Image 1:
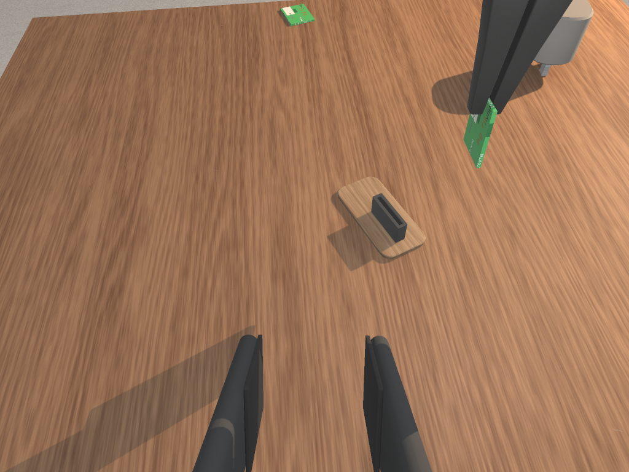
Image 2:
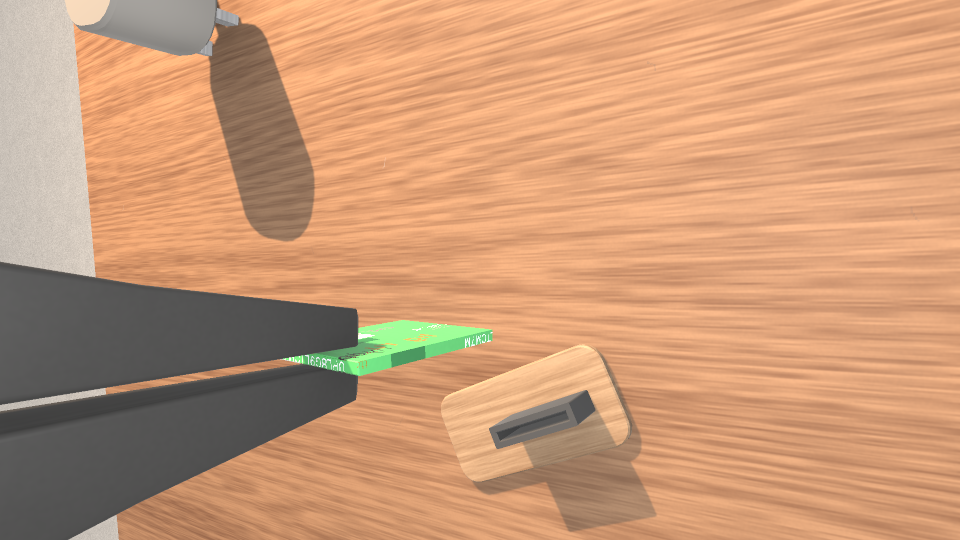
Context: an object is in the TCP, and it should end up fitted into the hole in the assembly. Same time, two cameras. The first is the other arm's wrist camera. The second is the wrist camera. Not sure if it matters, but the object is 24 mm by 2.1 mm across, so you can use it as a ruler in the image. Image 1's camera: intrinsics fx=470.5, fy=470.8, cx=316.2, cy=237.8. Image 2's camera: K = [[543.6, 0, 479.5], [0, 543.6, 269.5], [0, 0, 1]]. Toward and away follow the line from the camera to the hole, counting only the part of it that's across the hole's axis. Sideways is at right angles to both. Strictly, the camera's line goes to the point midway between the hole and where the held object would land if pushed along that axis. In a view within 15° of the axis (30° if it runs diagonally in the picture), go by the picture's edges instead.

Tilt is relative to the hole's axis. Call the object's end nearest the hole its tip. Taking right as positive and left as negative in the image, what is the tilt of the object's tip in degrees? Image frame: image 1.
2°
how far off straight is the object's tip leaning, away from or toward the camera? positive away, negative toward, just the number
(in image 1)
-6°
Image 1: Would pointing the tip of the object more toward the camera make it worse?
Yes
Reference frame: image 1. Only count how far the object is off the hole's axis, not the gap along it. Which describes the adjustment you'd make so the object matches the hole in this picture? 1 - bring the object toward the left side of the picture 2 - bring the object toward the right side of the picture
1
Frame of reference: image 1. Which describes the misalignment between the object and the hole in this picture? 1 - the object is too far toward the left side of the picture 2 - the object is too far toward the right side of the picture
2
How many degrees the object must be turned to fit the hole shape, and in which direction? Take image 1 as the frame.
24° counterclockwise
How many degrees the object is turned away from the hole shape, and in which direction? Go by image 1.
24° clockwise
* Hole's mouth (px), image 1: [389, 210]
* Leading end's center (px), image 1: [471, 153]
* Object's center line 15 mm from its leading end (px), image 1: [478, 128]
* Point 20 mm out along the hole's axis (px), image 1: [393, 187]
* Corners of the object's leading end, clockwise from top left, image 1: [463, 139], [467, 139], [480, 168], [476, 168]
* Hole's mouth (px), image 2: [531, 426]
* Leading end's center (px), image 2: [445, 329]
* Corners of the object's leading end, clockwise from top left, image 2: [403, 319], [492, 329], [493, 340], [403, 329]
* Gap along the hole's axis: 48 mm
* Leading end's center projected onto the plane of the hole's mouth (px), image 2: [547, 301]
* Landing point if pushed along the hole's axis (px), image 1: [452, 214]
